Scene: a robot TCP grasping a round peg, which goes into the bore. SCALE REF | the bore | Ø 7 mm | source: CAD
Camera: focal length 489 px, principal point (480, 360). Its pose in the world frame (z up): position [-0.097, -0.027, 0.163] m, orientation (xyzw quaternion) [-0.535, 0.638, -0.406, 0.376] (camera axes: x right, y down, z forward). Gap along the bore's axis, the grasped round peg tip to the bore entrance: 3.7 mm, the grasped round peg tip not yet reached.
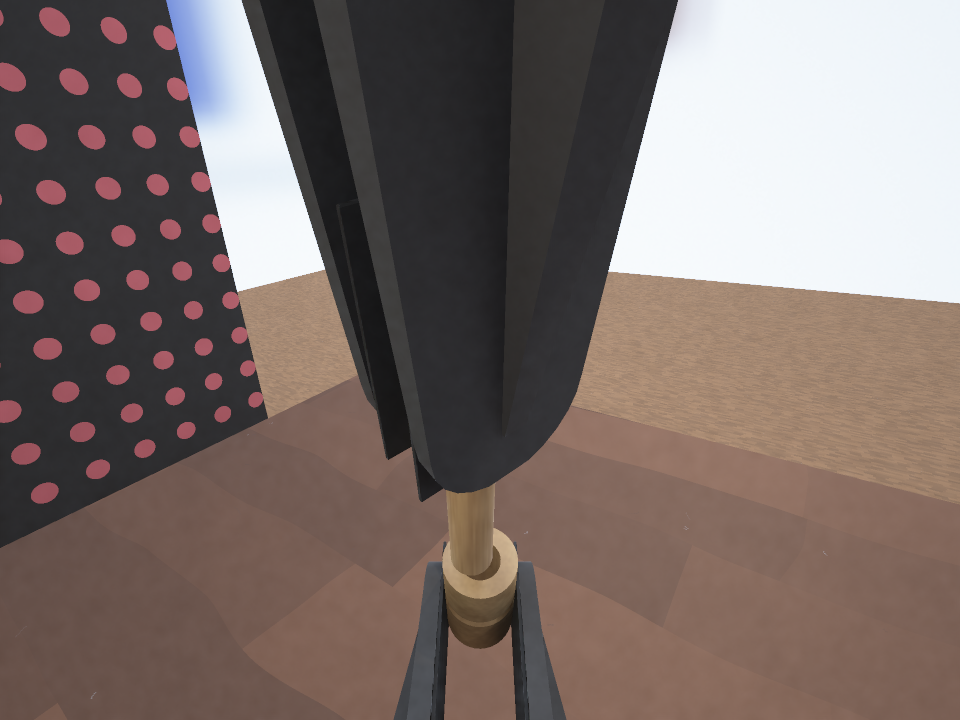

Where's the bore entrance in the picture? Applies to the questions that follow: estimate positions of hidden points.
(480, 559)
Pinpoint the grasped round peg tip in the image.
(471, 556)
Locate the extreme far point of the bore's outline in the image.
(479, 540)
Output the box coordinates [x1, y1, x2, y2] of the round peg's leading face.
[453, 539, 489, 573]
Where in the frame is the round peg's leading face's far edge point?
(471, 539)
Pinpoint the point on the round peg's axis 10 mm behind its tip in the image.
(471, 523)
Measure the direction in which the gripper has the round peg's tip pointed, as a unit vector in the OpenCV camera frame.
[0.00, 0.75, 0.66]
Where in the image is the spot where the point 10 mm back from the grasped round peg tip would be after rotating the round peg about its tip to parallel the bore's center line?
(471, 523)
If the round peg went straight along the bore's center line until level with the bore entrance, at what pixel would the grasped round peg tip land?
(471, 567)
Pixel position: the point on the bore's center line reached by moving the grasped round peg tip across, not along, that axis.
(480, 549)
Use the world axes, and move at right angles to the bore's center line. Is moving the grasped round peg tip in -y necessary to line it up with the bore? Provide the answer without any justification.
yes
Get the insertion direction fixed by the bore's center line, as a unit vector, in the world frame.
[0.32, 0.00, -0.95]
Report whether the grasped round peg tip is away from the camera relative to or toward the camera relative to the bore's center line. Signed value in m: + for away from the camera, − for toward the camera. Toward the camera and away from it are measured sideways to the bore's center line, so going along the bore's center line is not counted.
-0.0013
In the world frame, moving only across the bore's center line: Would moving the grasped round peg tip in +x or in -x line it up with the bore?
+x
